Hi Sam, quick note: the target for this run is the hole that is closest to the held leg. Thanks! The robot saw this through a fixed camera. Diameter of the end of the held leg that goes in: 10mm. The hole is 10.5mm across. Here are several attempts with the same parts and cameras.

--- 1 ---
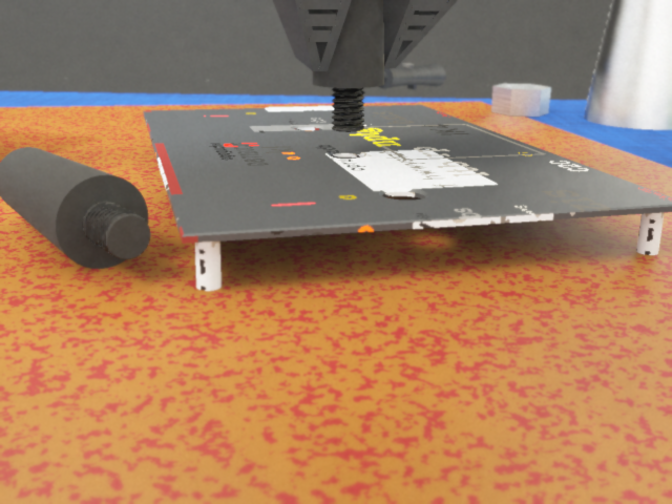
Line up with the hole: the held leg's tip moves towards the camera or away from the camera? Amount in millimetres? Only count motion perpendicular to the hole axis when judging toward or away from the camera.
Towards, 2 mm
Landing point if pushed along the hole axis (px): (347,153)
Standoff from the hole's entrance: 7 mm

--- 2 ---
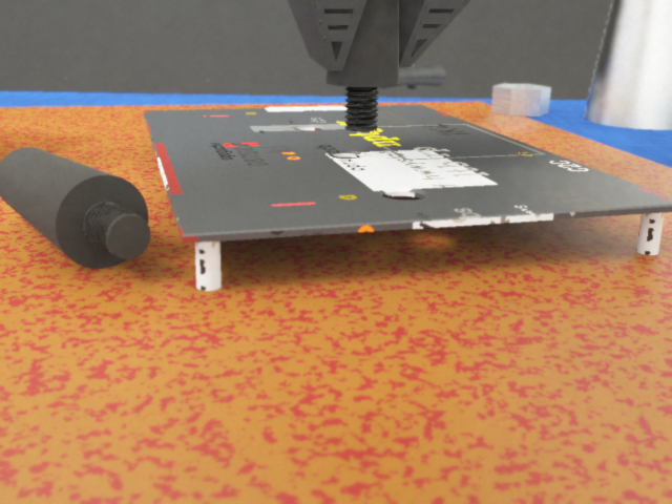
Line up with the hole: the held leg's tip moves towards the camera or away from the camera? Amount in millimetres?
0 mm
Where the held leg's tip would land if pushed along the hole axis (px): (360,154)
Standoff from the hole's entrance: 7 mm

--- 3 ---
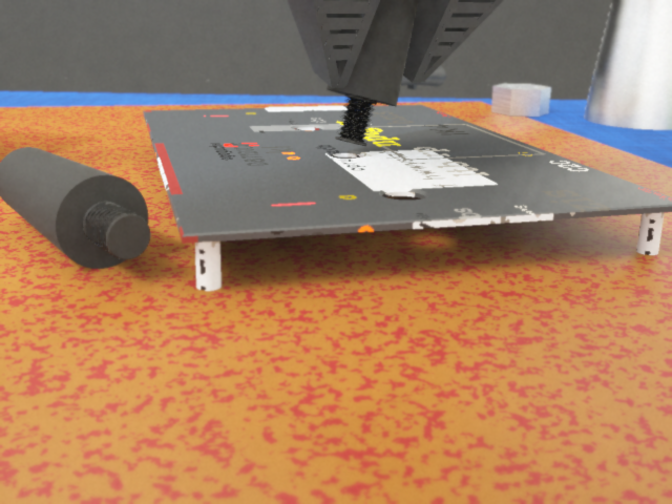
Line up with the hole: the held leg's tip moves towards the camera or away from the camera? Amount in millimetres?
Away, 1 mm
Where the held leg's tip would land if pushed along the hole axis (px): (350,155)
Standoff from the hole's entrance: 4 mm

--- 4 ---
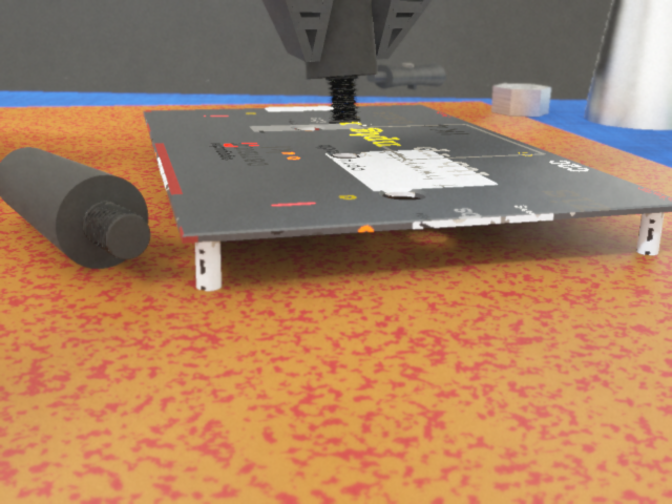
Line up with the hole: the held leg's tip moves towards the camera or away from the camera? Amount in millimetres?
Towards, 1 mm
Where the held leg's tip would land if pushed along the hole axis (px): (344,153)
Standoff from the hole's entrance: 9 mm
